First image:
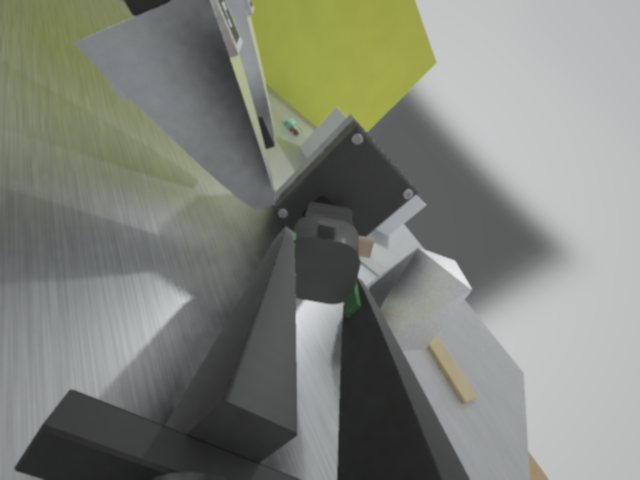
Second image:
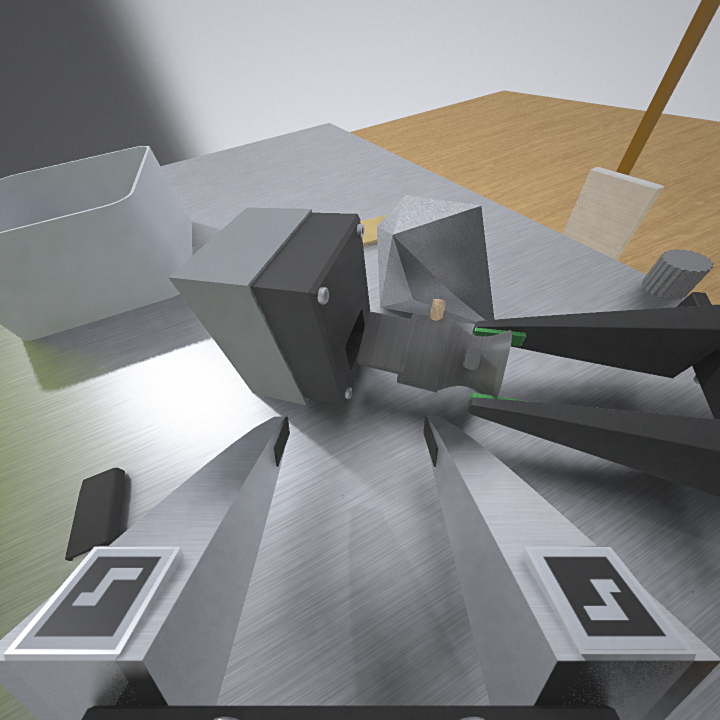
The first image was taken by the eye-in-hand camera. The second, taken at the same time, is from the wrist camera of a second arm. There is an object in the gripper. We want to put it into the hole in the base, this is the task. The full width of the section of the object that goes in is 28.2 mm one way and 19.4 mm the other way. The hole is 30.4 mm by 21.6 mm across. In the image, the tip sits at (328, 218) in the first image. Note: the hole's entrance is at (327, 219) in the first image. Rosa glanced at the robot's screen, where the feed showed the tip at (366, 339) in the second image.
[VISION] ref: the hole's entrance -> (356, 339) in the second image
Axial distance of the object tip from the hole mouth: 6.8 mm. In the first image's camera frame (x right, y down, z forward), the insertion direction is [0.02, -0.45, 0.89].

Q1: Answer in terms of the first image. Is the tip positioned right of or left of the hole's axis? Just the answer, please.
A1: Right

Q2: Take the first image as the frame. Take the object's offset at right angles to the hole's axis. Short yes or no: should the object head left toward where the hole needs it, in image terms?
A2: Yes

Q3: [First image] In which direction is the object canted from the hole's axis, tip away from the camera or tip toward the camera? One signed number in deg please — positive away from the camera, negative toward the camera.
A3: +1

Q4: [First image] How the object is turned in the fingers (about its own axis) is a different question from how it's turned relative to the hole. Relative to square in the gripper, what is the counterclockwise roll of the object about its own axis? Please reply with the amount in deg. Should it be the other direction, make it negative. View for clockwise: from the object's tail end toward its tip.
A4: +31

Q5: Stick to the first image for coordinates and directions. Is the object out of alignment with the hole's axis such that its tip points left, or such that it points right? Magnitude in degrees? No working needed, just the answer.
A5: 4° right

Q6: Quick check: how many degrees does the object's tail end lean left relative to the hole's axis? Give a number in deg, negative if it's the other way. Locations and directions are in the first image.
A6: +4

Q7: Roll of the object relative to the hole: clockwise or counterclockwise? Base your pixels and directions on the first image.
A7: Counterclockwise

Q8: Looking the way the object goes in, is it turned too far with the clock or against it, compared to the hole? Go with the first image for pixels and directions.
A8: Against it

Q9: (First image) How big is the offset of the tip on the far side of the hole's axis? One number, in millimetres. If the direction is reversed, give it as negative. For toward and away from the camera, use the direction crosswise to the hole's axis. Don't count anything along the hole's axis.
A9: -3.5

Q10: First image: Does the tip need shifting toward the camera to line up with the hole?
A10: No
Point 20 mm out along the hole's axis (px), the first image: (327, 231)
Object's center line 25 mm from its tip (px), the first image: (326, 234)
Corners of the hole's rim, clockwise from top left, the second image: (362, 306), (365, 333), (350, 372), (344, 346)
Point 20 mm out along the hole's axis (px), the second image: (391, 344)
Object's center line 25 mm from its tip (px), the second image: (412, 349)
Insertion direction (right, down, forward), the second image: [-0.95, -0.16, 0.27]
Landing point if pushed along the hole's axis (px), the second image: (354, 337)
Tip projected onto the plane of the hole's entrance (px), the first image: (328, 214)
